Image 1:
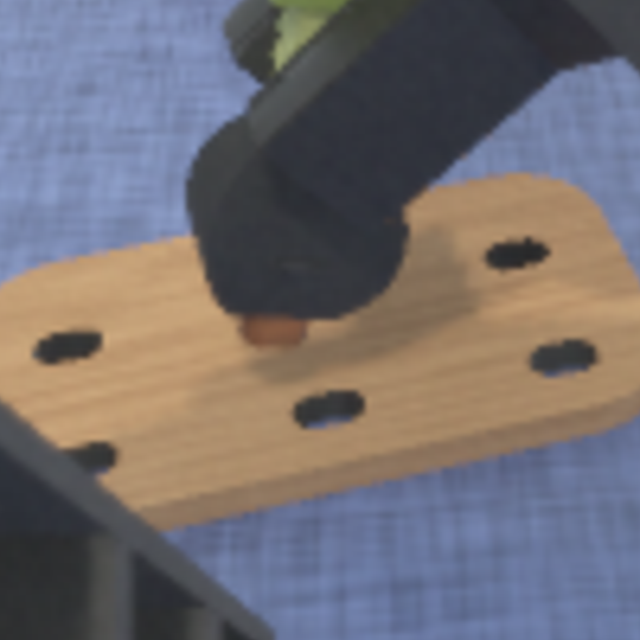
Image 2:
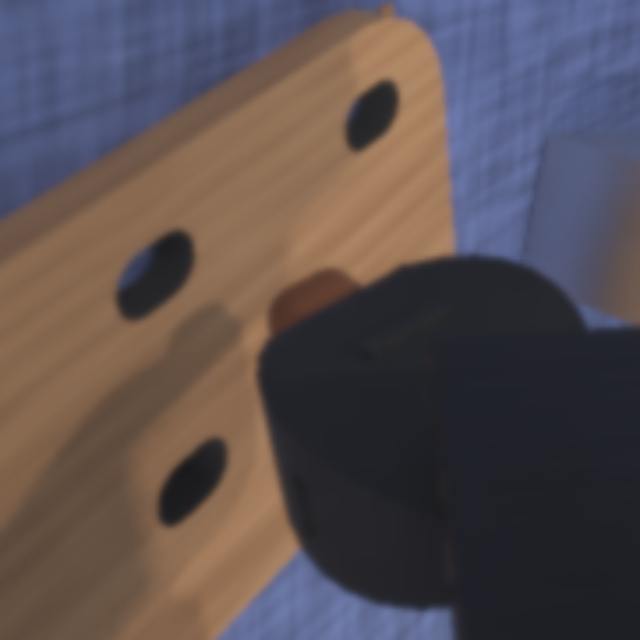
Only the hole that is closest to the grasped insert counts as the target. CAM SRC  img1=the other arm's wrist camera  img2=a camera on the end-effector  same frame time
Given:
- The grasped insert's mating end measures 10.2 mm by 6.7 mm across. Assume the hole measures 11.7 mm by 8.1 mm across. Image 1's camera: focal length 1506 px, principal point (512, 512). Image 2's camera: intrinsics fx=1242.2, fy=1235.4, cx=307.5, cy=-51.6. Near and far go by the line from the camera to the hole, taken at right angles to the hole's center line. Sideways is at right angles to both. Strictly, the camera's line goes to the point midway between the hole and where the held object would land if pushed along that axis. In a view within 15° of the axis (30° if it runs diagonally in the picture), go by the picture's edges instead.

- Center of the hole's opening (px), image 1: (328, 408)
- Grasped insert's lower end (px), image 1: (271, 335)
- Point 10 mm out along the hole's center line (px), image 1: (319, 360)
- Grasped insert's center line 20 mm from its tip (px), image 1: (295, 223)
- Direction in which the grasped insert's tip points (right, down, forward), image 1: [-0.27, 0.70, 0.66]
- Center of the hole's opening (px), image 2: (156, 274)
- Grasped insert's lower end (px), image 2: (307, 303)
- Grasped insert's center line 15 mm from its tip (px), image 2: (393, 380)
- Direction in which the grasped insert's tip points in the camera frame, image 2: [-0.53, -0.24, 0.81]
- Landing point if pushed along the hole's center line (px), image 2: (199, 255)
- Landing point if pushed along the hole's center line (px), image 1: (287, 411)
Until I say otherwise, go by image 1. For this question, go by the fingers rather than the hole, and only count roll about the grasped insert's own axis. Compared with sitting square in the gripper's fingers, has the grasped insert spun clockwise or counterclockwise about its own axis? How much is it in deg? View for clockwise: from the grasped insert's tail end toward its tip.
Counterclockwise, 2.7°
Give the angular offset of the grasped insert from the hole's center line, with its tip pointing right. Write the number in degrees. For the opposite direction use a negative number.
-18.6
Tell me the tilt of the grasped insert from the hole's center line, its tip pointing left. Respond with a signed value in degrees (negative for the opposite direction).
+18.6
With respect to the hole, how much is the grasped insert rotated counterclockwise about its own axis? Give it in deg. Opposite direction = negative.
+2.5
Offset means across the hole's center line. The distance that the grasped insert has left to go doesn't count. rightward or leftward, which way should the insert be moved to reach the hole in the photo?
rightward
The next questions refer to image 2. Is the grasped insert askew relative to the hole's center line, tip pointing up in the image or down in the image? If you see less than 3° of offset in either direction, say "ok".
Up
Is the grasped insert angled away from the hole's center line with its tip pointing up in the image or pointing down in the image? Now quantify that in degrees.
Up, 12.6°
